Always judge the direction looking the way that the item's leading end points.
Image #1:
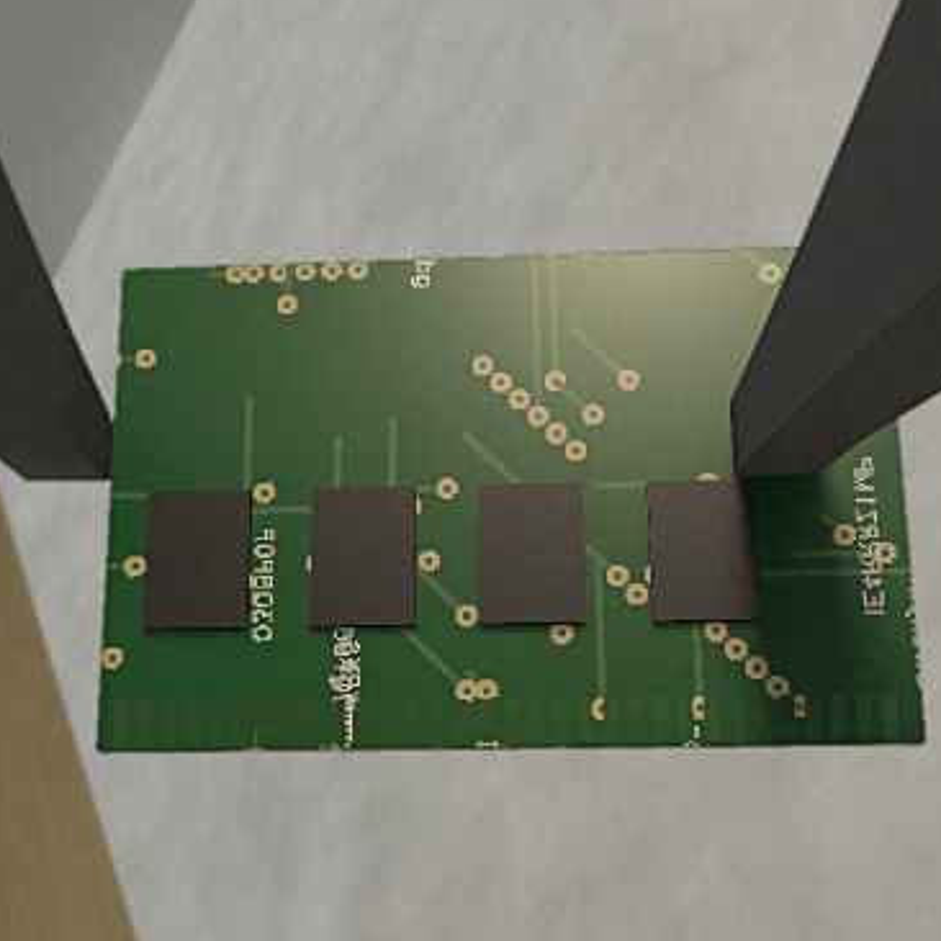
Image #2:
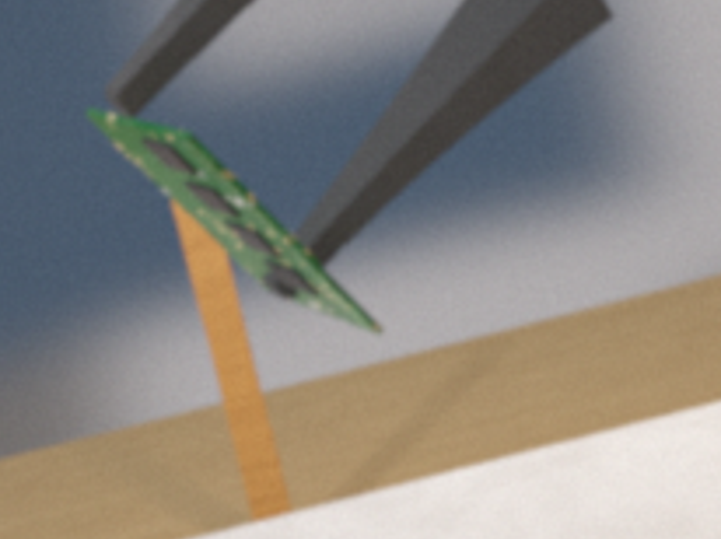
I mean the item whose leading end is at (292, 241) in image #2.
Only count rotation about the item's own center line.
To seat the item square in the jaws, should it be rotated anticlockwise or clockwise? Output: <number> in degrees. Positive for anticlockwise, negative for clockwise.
5
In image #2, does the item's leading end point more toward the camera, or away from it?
toward
